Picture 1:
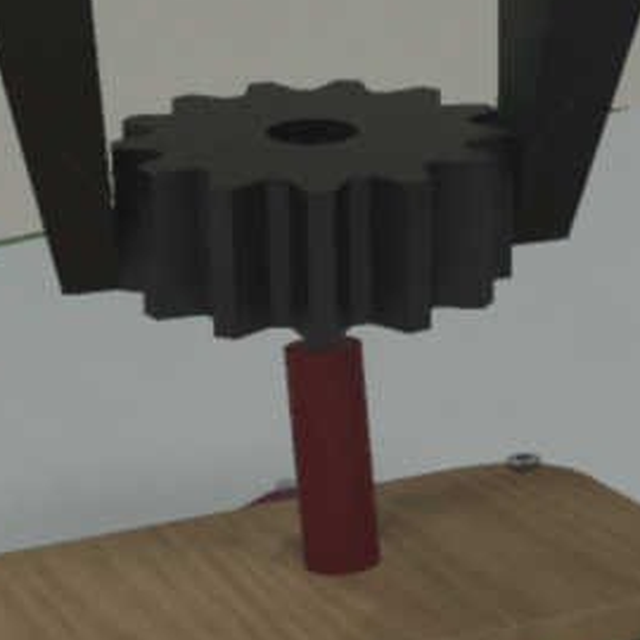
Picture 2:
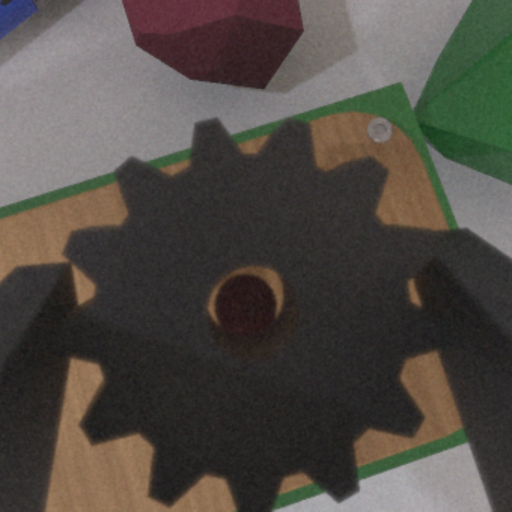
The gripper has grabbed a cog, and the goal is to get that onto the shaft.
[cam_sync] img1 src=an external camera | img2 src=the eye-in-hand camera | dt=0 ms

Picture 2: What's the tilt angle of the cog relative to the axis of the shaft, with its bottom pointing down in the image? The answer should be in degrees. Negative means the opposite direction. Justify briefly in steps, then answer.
Bottom at (244, 294)
10 mm back along its center line: (250, 305)
If it were straight, that would be at (244, 292)
The difference has a component of 13.0 px down in the image
At about 9.13 px/mm, that's 13.0 / 9.13 = 1.4 mm
Its top leans asin(1.4 / 10) = 8° that way, so its bottom points up in the image
Answer: -8
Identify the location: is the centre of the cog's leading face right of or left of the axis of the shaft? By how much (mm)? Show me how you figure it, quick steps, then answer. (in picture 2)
Bottom at (244, 294), shaft at (245, 306)
Gap along the axis ≈ 7.6 mm
Pushed straight on, it lands at (244, 295)
Its miss has a component of 0.8 px left
Scale that way ≈ 7.39 px/mm
Offset = 0.8 / 7.39 = 0.1 mm
Answer: 0.1 mm left
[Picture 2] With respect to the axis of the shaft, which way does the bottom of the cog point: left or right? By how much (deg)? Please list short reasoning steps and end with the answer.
Bottom at (244, 294)
10 mm back along its center line: (250, 305)
If it were straight, that would be at (244, 292)
The difference has a component of 5.8 px right
At about 8.85 px/mm, that's 5.8 / 8.85 = 0.7 mm
Its top leans asin(0.7 / 10) = 4° that way, so its bottom points left
Answer: 4° left
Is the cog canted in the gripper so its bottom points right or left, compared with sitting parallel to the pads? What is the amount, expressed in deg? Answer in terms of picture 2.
3° left
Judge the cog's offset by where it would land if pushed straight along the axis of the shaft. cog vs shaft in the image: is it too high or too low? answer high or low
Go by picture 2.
high
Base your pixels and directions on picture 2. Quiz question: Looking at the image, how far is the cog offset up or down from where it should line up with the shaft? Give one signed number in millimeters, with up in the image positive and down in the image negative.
+1.3 mm
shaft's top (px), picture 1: (322, 344)
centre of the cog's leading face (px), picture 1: (314, 272)
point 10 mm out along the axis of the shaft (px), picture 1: (314, 253)
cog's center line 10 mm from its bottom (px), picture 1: (312, 183)
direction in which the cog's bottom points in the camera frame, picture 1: [0.03, 0.92, 0.40]
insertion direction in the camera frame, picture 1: [0.10, 0.96, 0.26]
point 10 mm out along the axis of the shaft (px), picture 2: (245, 305)
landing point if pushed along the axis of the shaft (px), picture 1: (321, 341)
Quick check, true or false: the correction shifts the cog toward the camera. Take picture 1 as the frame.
True
